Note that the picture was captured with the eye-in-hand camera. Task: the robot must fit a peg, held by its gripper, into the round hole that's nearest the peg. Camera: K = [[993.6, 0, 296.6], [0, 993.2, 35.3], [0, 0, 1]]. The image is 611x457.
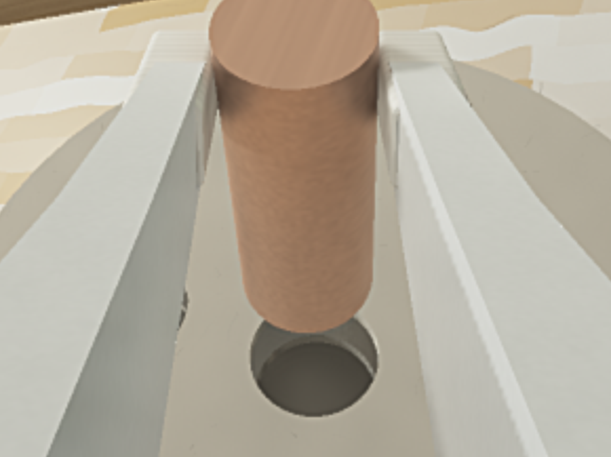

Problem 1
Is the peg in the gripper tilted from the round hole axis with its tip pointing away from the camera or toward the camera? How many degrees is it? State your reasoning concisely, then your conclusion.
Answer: If it were straight, the peg would be seen about 33° from end-on
It's seen about 33° from end-on
Its rear end leans 33 - 33 = 0°
=> 0°
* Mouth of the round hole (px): (314, 354)
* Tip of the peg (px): (307, 273)
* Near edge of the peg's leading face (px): (310, 332)
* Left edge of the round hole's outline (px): (249, 358)
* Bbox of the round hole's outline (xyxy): [249, 297, 378, 416]
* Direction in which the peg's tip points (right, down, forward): [0.04, 0.72, 0.69]

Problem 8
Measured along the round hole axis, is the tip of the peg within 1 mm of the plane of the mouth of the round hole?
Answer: No
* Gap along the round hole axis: 27.6 mm
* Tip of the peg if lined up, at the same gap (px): (309, 272)
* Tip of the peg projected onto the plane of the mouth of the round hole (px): (312, 355)
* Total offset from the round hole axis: 0.4 mm
